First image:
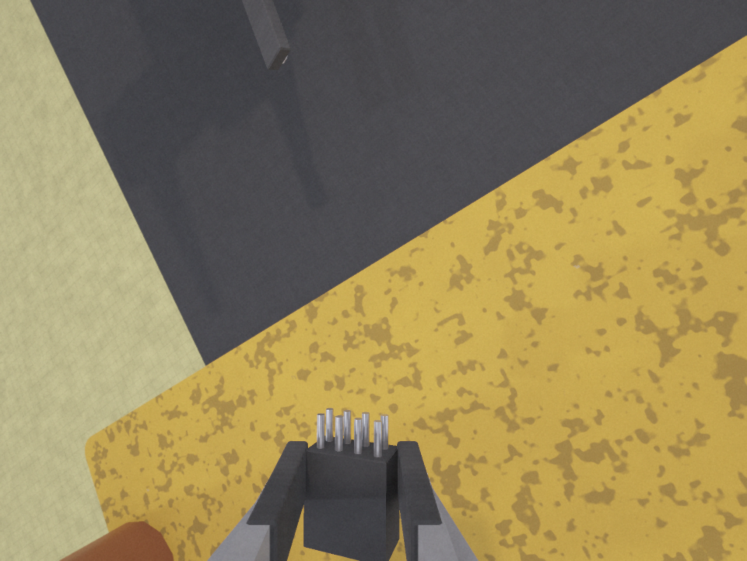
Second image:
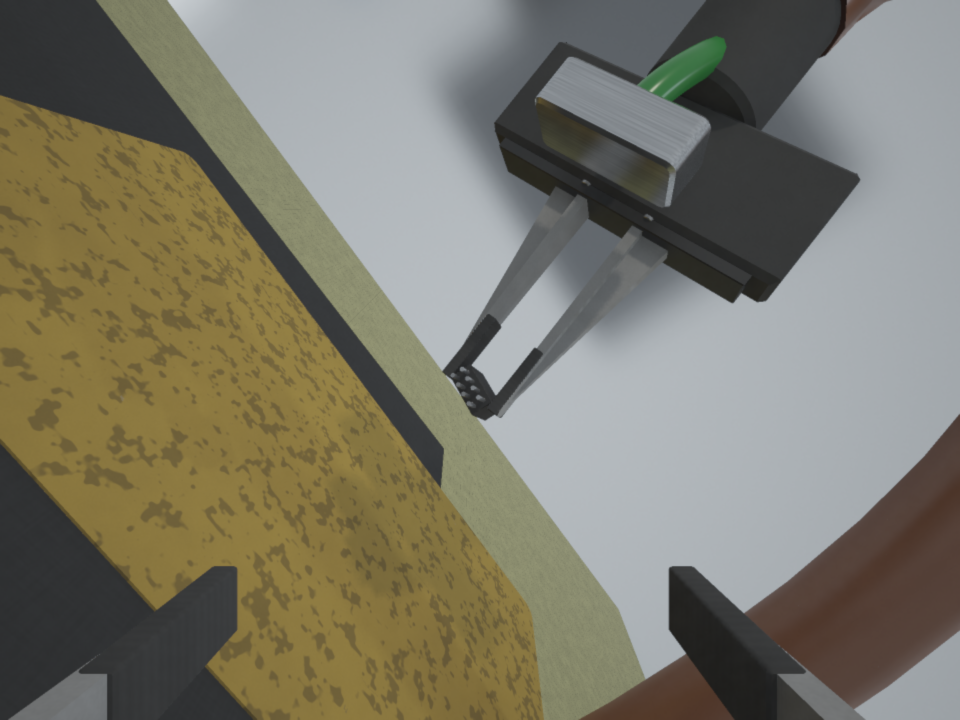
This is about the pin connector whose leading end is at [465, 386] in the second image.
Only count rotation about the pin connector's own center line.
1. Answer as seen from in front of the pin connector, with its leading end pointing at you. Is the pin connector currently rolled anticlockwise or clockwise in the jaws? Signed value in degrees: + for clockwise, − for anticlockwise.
20.2

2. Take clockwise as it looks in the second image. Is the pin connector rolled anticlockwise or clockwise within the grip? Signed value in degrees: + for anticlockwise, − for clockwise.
-20.2

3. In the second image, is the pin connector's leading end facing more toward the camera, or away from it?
Toward

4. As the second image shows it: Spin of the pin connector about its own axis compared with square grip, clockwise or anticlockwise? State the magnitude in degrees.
Clockwise, 20.2 degrees

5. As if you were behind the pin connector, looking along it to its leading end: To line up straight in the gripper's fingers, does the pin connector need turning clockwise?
Yes
